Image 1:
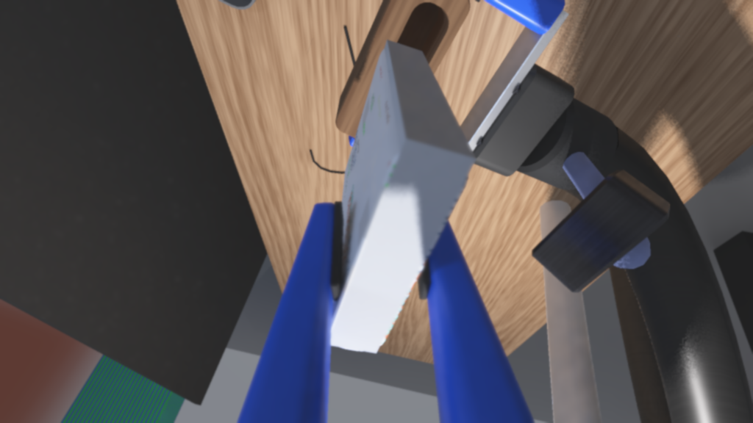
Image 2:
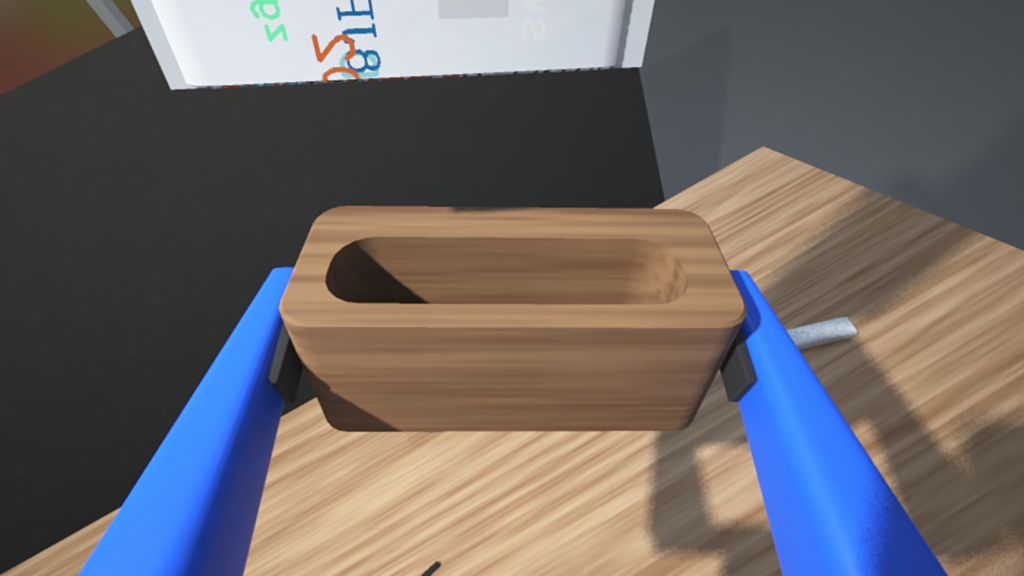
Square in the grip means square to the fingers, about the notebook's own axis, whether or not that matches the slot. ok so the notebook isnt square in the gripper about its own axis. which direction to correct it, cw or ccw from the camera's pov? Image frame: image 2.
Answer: ccw
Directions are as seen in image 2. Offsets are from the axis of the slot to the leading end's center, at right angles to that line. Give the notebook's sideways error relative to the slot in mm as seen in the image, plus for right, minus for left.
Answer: -14.0 mm
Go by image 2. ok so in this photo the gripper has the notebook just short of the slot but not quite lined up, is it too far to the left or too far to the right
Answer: too far to the left
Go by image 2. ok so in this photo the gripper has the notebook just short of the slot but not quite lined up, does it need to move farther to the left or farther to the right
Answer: farther to the right
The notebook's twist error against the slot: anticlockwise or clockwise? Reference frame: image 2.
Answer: The twist error is anticlockwise.
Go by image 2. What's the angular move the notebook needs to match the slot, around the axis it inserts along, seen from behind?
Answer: 9 degrees clockwise
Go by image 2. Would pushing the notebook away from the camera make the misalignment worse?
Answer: Yes
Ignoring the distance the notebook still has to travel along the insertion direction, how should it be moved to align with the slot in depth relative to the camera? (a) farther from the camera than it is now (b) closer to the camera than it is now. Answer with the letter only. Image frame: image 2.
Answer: b
